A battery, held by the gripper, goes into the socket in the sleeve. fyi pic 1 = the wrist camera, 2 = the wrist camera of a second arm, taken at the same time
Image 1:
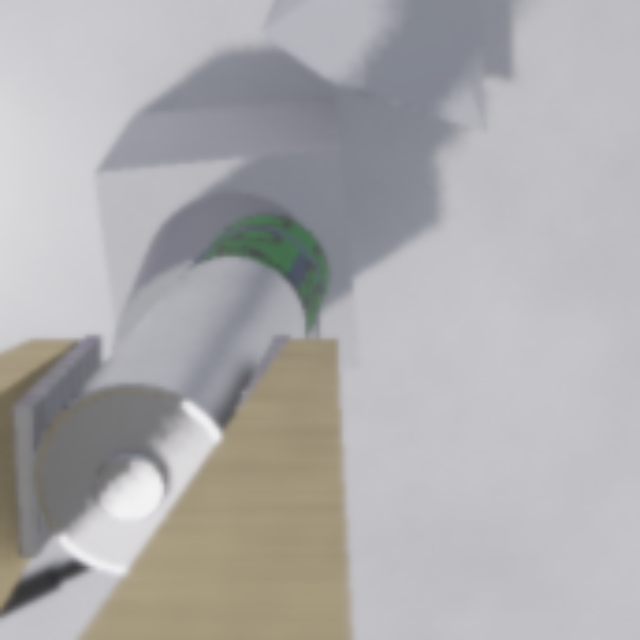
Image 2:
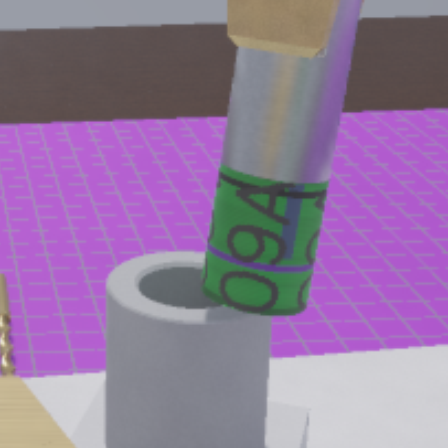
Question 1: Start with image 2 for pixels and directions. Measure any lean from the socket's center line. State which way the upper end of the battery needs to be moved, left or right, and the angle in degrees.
Left, 6 degrees

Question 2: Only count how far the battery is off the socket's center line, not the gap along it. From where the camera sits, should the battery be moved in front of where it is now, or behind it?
behind

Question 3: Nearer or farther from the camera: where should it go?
farther

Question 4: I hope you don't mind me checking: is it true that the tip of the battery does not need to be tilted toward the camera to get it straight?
Yes

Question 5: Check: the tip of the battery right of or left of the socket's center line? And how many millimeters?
Right, 11 mm
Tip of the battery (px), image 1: (267, 274)
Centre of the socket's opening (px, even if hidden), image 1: (217, 354)
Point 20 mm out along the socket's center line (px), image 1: (205, 418)
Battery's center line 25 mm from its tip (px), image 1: (229, 332)
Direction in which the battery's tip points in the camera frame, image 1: [-0.01, -0.12, 0.99]
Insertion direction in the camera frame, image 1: [-0.16, -0.19, 0.97]
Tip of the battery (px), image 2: (252, 297)
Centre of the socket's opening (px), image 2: (188, 284)
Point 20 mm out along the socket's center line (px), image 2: (192, 183)
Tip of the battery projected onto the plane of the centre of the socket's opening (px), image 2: (251, 315)
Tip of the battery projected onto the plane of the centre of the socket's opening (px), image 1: (267, 266)

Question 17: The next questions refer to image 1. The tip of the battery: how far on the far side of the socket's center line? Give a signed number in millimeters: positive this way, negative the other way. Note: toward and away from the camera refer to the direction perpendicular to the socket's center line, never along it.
-15

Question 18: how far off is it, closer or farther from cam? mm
closer, 15 mm
